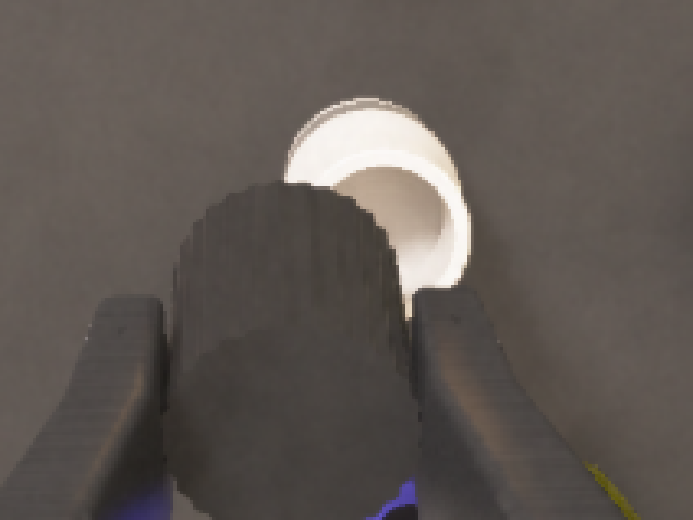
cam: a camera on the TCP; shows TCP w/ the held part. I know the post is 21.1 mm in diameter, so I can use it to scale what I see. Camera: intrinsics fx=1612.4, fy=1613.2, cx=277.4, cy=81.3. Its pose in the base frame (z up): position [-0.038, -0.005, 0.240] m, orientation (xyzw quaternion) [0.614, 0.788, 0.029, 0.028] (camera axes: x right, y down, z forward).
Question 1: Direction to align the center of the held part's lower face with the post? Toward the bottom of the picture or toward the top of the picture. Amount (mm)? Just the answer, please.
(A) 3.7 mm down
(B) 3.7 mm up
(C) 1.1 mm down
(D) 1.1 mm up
B

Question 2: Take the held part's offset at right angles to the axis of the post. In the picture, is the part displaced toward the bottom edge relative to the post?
Yes

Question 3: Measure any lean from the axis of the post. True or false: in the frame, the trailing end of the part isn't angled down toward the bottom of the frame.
False

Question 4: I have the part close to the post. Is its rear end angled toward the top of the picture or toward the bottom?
Bottom

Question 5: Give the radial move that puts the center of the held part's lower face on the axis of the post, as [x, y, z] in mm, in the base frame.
[-6.4, 10.5, 0.0]

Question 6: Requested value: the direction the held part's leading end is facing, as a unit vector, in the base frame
[-0.32, -0.10, -0.94]

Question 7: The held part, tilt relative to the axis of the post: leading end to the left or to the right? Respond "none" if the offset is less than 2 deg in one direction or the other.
none
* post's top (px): (383, 236)
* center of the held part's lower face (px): (286, 280)
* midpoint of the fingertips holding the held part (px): (290, 387)
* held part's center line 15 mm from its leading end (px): (288, 352)
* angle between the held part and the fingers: 0.0 deg
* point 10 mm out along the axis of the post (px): (388, 251)
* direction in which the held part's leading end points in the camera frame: [-0.01, -0.40, 0.91]
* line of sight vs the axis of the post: 10.5 deg

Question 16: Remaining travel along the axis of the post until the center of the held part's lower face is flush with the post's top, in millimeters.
Hard to tell from nearly end-on: about 0 to 12 mm. A look from the side would help.
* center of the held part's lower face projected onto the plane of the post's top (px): (286, 266)
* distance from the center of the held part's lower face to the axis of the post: 12.3 mm
